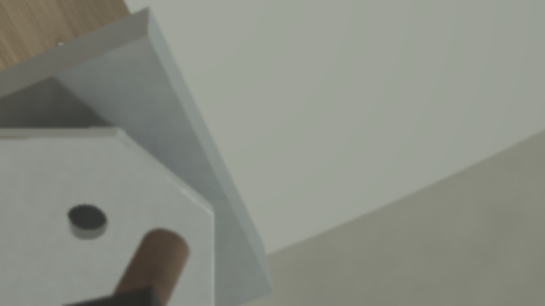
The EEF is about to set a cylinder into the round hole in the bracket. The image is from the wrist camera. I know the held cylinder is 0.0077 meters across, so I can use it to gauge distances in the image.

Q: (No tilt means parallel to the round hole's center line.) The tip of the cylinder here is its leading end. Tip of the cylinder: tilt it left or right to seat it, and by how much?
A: Left by 17.2°

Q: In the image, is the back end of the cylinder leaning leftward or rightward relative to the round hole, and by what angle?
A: Leftward, 17.2°

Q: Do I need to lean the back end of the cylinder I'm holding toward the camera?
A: Yes.

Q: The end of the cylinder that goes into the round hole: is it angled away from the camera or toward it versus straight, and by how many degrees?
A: Toward the camera, 8.5°

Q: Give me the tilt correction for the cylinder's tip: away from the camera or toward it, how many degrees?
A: Away from the camera, 8.5°

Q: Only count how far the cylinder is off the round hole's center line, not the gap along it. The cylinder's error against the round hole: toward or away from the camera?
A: Toward

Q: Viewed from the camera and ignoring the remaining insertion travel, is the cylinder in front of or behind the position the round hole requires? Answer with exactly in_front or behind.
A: in_front

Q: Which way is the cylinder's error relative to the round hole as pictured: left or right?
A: Right
